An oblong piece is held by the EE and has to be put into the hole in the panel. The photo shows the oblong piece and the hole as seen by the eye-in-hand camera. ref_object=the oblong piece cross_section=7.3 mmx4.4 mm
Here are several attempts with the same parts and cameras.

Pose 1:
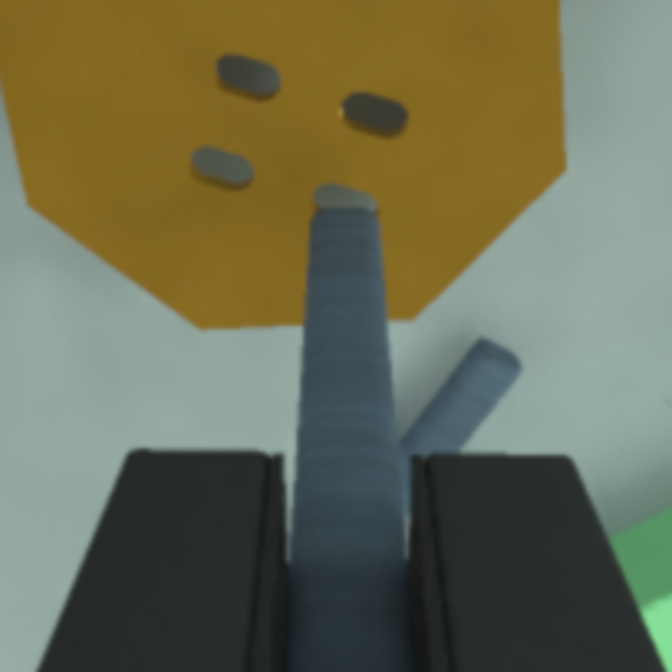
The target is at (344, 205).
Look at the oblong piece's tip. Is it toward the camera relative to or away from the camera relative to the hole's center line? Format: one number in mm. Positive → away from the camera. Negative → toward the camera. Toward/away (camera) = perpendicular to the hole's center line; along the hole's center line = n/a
-1.2
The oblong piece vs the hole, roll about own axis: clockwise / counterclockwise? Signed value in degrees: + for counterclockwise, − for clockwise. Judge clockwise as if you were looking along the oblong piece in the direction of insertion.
17
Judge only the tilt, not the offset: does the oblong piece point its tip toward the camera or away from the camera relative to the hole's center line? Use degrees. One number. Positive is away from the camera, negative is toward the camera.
2
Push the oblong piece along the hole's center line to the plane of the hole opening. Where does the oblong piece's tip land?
(346, 196)

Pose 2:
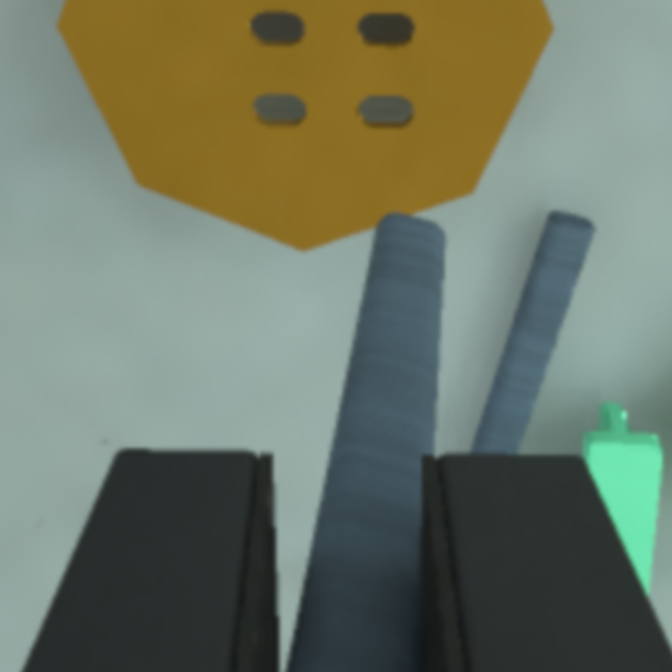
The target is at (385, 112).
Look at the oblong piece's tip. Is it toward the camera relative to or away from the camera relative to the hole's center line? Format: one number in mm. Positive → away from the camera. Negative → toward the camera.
2.1
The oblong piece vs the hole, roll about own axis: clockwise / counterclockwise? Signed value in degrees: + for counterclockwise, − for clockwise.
-12
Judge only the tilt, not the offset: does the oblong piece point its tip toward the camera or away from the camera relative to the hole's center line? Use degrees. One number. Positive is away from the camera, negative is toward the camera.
1
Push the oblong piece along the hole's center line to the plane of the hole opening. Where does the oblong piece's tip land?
(407, 127)

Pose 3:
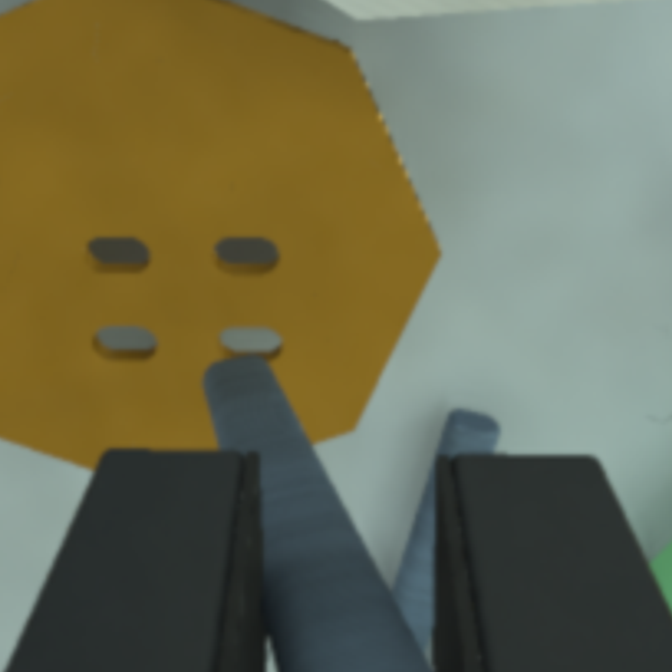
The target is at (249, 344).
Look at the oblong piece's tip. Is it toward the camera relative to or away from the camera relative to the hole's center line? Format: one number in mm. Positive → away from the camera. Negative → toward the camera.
-1.4
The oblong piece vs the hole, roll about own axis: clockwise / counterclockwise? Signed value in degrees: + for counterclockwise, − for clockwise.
6
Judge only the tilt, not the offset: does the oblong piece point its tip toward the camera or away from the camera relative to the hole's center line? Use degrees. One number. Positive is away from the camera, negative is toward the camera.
24
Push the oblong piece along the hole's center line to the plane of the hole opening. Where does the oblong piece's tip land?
(243, 333)

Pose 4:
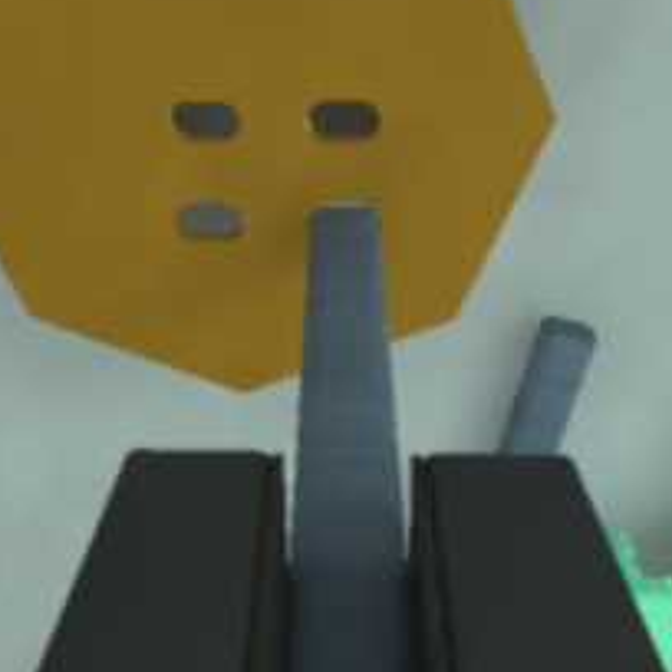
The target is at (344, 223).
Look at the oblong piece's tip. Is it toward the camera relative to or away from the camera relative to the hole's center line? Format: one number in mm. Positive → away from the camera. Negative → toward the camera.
0.0
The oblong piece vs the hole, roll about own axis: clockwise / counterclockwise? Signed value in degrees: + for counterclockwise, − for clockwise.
0
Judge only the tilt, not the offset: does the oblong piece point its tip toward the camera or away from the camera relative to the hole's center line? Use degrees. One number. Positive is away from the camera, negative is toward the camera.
0
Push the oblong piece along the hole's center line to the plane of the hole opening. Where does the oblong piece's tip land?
(344, 223)

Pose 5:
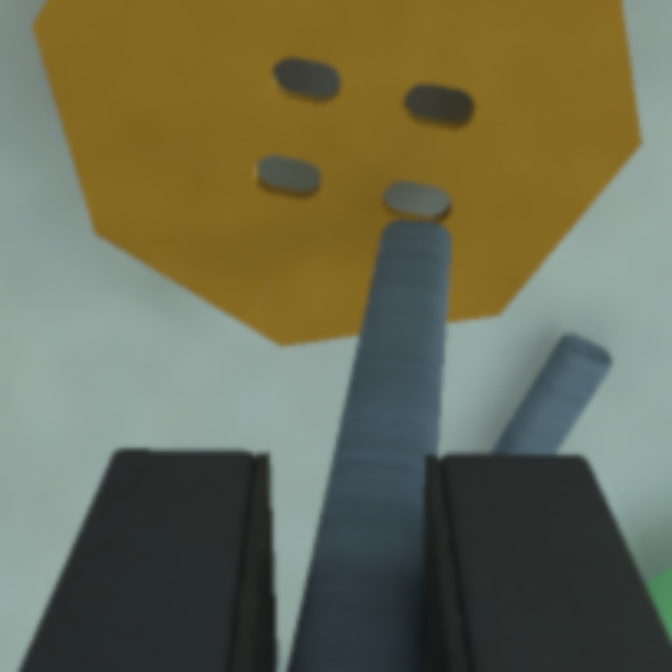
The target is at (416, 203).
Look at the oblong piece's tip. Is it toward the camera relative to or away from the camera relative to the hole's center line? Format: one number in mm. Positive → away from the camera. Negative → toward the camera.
1.5
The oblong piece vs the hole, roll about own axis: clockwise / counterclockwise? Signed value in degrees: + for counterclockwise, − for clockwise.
11
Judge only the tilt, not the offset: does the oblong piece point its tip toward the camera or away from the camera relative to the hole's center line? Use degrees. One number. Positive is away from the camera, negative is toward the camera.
2
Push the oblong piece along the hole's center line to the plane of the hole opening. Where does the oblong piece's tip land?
(414, 215)

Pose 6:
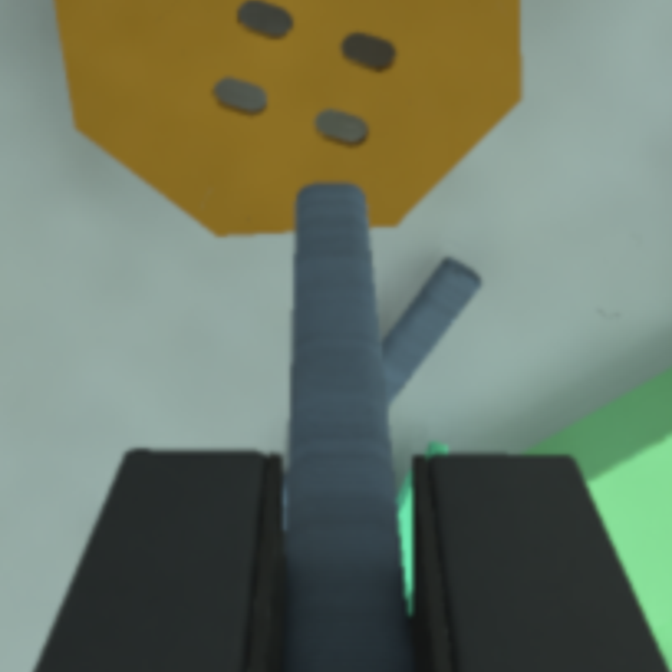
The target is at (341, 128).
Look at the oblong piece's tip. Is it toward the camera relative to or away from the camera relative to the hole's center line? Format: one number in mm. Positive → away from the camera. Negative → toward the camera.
-4.4
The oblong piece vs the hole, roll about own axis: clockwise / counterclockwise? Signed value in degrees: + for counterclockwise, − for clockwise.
19
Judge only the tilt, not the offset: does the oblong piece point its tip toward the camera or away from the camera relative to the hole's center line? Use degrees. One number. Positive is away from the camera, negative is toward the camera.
-4
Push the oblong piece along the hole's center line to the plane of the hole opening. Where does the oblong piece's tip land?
(332, 97)
